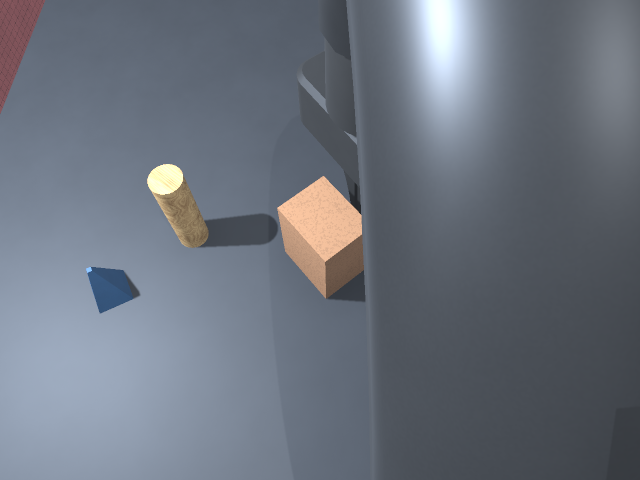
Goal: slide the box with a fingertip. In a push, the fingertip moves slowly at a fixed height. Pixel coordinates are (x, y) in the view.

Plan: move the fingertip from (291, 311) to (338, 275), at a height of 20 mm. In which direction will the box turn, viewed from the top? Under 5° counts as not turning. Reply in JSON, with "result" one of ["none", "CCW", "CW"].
{"result": "CCW"}
